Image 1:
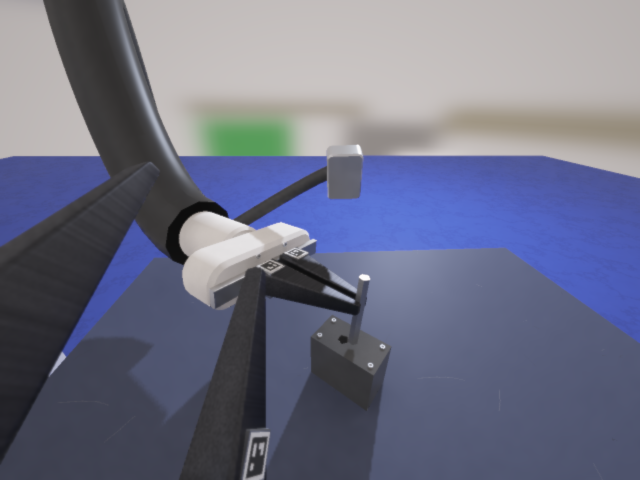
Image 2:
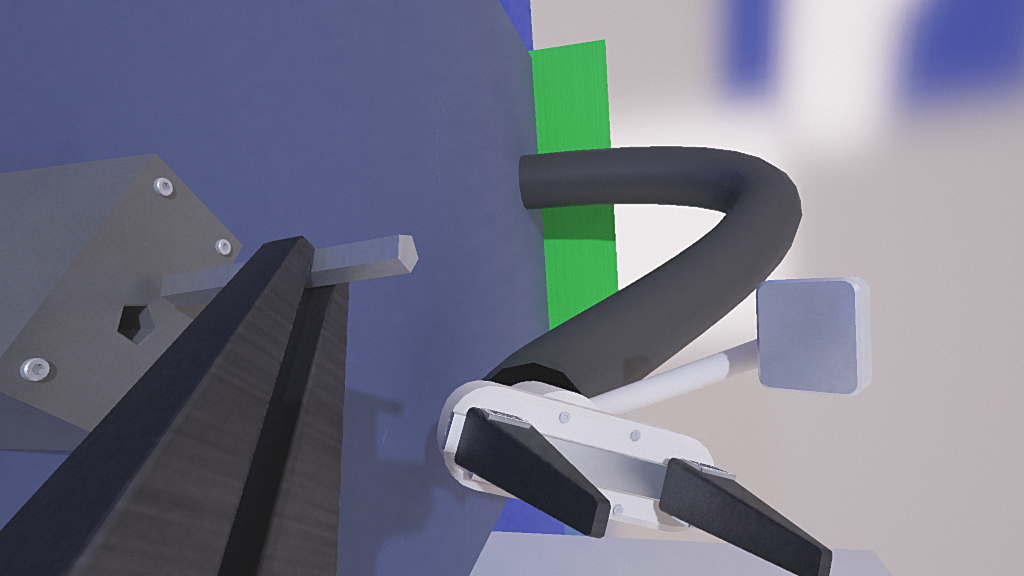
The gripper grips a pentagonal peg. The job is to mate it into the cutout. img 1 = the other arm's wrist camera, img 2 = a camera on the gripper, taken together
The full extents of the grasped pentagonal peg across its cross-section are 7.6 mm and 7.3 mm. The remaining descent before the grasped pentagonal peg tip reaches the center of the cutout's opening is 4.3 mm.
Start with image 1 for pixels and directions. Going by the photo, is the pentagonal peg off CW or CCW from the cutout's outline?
It's off 3° CCW.

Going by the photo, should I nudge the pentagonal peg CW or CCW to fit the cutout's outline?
Nudge it 3° CW.

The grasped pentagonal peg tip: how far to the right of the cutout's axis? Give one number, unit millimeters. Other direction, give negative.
7.9

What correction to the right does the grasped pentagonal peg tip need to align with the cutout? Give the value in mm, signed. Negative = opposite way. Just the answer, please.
-7.9

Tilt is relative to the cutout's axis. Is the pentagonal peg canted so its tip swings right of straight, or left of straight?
Left

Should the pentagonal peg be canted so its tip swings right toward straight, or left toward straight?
Right

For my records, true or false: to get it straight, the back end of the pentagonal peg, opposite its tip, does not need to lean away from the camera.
True

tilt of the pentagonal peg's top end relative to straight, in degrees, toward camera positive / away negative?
-6°

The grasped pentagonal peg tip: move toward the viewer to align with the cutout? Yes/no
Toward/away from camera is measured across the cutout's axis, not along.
No

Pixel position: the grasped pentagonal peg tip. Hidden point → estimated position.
(352, 341)

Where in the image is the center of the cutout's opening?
(343, 339)

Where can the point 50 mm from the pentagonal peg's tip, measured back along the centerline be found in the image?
(362, 289)

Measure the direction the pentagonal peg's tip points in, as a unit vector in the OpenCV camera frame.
[-0.08, 0.90, 0.42]

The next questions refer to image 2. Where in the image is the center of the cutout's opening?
(138, 323)

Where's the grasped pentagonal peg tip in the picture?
(175, 290)

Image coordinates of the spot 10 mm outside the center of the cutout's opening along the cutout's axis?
(176, 321)

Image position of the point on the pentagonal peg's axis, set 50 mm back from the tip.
(361, 259)

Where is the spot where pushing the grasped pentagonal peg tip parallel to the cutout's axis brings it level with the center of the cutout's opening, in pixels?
(160, 291)

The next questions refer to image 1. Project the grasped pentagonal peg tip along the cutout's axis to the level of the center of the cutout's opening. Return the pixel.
(352, 345)

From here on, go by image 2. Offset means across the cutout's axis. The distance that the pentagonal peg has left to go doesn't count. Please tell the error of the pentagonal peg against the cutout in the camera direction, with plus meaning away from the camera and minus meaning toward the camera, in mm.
+6.0 mm

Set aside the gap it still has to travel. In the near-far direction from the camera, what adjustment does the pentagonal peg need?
Move it nearer the camera.
